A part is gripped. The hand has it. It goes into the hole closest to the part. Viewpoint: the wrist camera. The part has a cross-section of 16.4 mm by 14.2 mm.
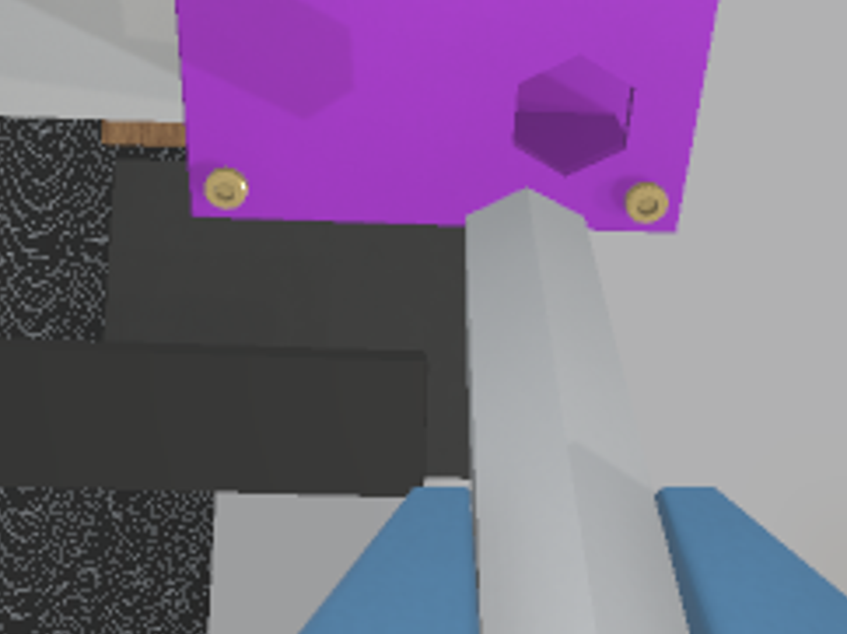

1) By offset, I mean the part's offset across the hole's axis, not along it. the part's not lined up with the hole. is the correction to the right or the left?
to the right
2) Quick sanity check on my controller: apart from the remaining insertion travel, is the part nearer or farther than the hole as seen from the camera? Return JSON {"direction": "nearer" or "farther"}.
{"direction": "farther"}
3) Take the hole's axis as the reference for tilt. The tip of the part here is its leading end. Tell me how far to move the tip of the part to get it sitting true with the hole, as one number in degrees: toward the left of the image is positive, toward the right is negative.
1.8°
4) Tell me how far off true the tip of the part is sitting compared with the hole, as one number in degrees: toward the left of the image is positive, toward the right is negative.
-1.8°
